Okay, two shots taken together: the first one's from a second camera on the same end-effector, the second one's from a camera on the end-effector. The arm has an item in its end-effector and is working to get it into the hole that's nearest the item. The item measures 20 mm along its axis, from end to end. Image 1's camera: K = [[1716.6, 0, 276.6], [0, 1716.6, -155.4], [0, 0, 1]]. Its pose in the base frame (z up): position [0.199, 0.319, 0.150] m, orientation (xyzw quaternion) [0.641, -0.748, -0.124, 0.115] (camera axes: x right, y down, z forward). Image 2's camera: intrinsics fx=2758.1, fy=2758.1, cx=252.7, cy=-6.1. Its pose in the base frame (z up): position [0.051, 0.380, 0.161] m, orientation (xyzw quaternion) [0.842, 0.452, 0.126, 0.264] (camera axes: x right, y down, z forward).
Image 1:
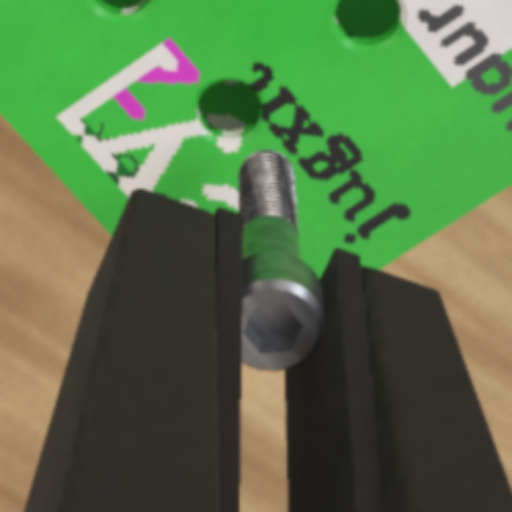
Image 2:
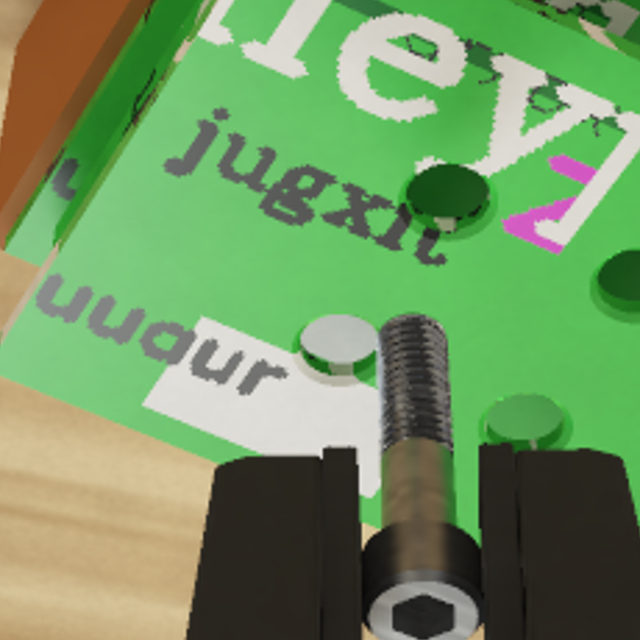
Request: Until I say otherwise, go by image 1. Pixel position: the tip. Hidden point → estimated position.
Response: (266, 173)

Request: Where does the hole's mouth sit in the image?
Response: (229, 112)

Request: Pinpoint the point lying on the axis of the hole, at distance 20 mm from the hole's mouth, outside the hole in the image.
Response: (224, 260)

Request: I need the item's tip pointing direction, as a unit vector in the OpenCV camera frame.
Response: [-0.03, -0.28, 0.96]

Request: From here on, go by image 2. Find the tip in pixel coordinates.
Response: (411, 337)

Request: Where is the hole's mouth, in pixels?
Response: (448, 202)

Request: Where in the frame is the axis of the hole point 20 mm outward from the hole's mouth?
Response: (459, 441)

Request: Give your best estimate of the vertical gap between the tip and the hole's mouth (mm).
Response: 10.0 mm

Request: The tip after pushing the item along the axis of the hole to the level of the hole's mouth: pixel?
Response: (408, 223)

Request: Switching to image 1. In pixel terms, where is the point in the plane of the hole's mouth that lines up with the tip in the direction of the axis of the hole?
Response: (265, 105)

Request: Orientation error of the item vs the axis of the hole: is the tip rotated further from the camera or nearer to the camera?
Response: further

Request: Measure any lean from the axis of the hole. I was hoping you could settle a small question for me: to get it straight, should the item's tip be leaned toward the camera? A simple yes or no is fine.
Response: Yes

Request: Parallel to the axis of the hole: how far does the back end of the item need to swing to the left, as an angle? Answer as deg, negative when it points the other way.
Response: 1

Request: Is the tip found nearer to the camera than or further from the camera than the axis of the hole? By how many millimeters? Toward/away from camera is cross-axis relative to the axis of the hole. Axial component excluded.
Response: nearer, 0.6 mm

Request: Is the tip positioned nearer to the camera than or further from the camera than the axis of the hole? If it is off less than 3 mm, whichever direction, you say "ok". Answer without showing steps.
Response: ok

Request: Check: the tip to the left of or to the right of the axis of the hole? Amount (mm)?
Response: right, 2.7 mm

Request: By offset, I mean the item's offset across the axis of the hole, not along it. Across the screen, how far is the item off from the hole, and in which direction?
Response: 2.7 mm to the right

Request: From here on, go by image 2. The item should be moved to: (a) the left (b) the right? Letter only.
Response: b

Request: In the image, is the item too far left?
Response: Yes

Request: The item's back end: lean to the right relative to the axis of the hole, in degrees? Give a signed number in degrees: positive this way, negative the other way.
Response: 0
